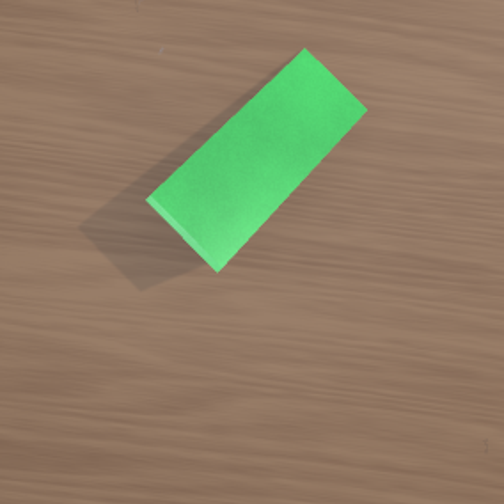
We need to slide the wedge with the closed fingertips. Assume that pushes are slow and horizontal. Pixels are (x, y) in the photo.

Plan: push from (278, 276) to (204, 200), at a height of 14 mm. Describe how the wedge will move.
It slides, and turns clockwise by about 30° (seen from above).
